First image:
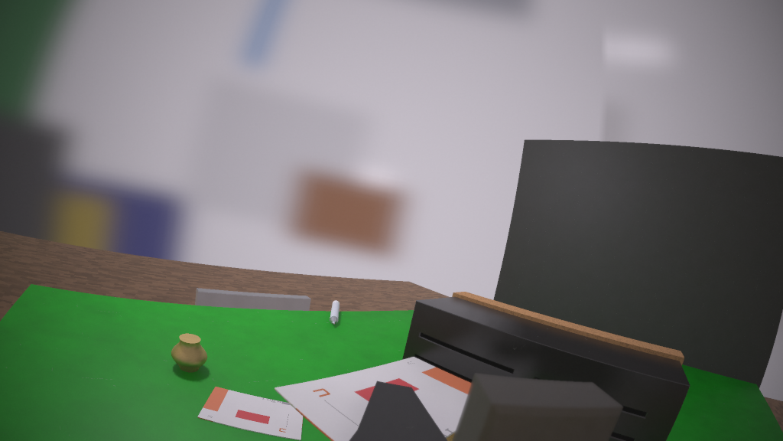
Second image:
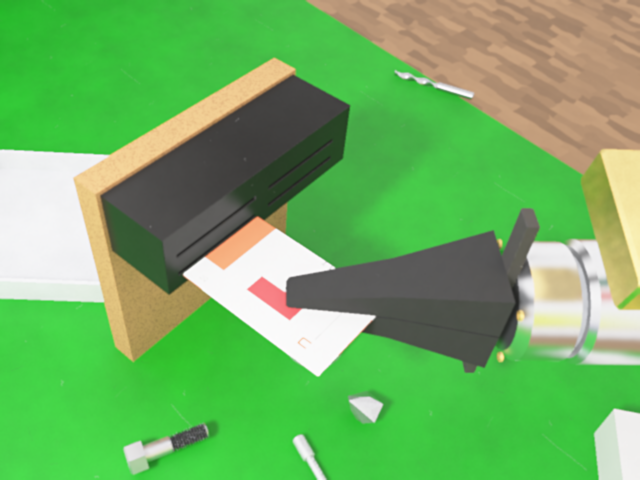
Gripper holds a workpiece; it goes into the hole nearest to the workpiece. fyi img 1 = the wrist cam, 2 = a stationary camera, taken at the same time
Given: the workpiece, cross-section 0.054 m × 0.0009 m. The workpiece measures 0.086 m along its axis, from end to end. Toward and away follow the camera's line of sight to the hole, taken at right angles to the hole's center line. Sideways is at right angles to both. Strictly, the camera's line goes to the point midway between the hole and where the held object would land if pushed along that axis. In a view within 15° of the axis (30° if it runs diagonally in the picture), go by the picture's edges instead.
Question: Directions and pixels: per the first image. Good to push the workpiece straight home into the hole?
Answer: Yes. It's lined up and straight, so guide it straight in.
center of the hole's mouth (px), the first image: (456, 375)
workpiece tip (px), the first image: (455, 376)
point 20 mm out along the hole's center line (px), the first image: (435, 385)
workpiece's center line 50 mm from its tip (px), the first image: (391, 403)
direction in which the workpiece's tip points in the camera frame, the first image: [0.64, 0.14, 0.75]
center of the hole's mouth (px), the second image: (218, 243)
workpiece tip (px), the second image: (221, 244)
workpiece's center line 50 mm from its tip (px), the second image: (295, 296)
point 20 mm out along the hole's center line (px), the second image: (247, 263)
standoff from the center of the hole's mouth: 2 mm
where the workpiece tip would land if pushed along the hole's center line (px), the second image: (219, 242)
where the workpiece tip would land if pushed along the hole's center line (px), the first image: (457, 375)
